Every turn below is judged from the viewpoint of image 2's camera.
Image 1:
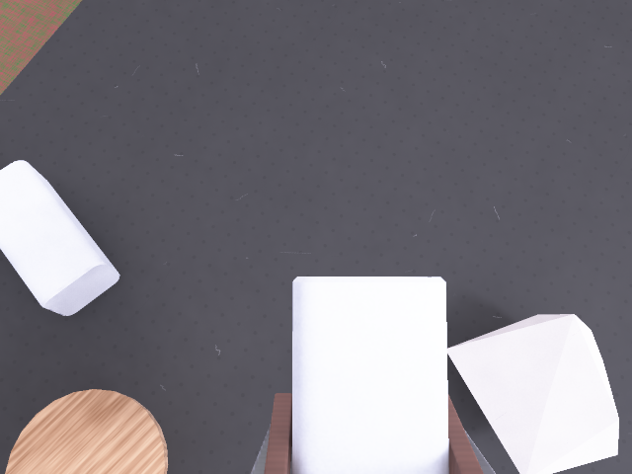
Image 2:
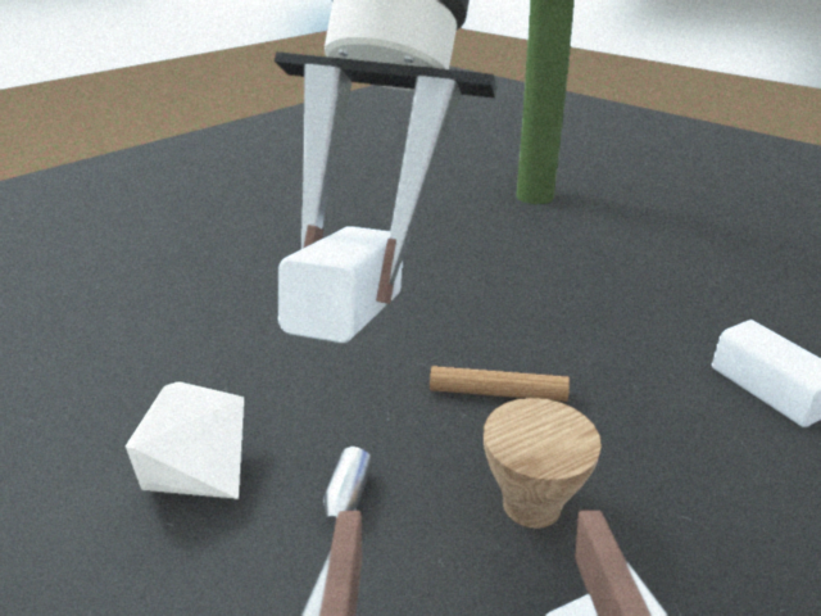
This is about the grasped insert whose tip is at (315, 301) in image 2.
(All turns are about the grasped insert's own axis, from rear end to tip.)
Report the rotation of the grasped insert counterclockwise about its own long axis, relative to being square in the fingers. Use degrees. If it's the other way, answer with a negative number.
2
